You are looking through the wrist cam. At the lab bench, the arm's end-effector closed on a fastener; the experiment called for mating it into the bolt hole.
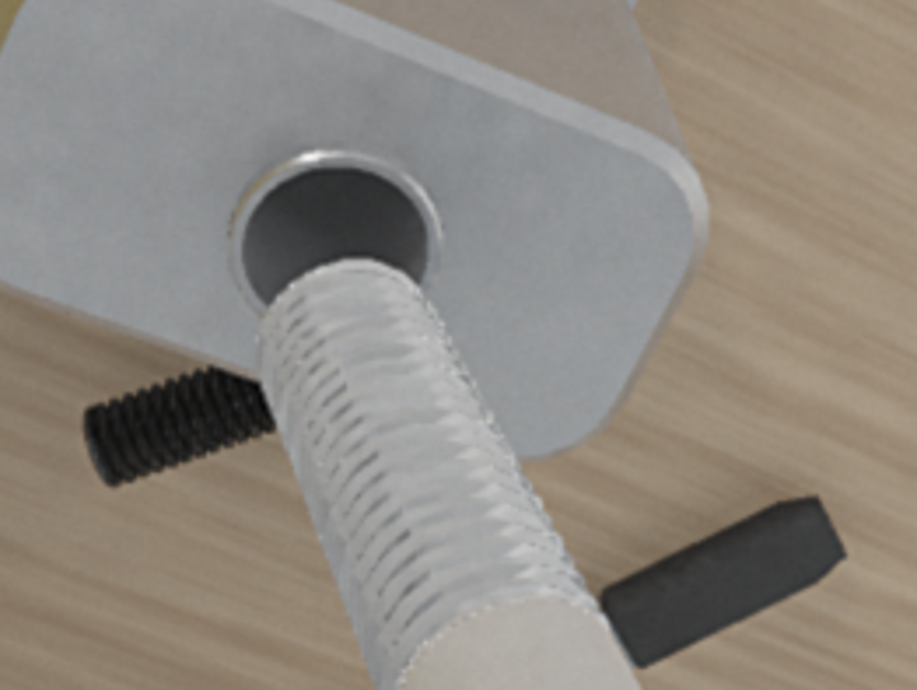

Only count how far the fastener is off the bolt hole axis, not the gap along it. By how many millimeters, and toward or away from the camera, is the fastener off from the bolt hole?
2 mm away from the camera.
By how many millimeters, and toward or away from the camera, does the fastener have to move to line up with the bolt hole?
2 mm toward the camera.
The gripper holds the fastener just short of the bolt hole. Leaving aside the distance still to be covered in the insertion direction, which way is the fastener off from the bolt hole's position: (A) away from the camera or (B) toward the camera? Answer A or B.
A
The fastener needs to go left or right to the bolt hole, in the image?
Left
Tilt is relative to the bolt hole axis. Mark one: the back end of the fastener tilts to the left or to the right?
right
